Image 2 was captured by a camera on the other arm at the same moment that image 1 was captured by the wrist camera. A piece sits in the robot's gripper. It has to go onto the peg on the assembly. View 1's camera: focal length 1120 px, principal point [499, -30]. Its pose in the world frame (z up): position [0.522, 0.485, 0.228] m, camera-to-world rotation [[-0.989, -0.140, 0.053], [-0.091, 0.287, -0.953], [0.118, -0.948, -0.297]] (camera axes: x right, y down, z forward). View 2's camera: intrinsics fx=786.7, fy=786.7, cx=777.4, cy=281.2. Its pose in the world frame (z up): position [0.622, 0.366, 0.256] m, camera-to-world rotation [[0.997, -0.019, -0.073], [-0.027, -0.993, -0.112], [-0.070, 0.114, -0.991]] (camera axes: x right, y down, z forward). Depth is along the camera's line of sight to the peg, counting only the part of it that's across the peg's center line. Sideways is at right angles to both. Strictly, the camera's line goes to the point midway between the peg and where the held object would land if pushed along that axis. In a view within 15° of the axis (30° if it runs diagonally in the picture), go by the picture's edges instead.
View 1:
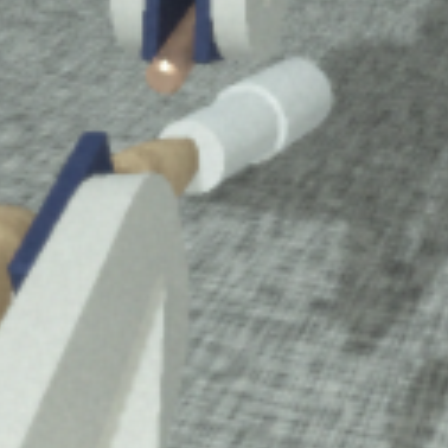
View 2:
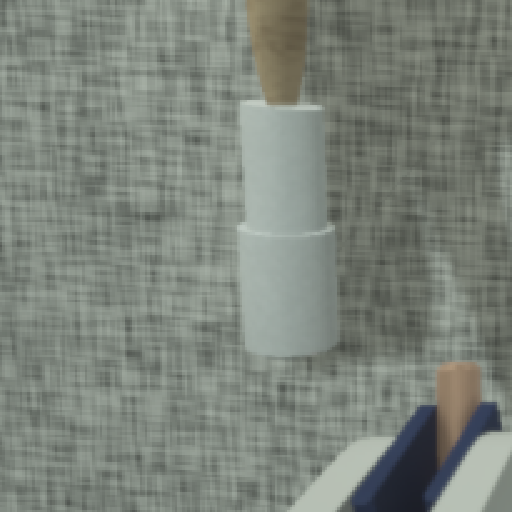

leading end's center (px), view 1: [297, 94]
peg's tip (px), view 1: [161, 81]
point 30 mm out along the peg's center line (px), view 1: [68, 218]
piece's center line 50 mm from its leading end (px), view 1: [76, 223]
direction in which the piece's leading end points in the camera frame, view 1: [0.23, -0.13, 0.97]
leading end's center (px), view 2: [292, 344]
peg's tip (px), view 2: [458, 362]
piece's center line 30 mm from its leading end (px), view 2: [282, 98]
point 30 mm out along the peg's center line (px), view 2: [453, 127]
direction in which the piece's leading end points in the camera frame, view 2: [-0.12, 0.96, 0.26]
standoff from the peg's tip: 3.2 mm
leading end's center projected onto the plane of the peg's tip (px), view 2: [293, 369]
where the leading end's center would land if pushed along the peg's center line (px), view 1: [303, 82]
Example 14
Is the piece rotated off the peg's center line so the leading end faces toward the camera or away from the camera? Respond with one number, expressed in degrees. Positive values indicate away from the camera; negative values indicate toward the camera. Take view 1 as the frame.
11
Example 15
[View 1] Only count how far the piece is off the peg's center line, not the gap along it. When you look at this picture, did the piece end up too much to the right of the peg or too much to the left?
right
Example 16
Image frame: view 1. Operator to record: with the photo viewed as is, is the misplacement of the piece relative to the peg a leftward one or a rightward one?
Rightward
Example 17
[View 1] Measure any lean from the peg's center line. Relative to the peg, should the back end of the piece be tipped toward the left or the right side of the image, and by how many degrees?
Toward the right side, 16 degrees
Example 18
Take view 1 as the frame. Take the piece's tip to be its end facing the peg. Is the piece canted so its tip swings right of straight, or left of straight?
Right
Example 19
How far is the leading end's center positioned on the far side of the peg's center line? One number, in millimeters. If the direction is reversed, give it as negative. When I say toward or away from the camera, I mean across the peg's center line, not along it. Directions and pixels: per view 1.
-11.0
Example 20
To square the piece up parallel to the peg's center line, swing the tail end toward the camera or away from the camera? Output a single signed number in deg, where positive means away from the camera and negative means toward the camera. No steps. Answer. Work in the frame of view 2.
20
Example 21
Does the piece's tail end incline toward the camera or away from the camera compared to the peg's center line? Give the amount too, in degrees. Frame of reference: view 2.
toward, 20 deg
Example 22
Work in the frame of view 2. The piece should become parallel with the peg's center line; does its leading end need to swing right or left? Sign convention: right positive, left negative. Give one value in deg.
0
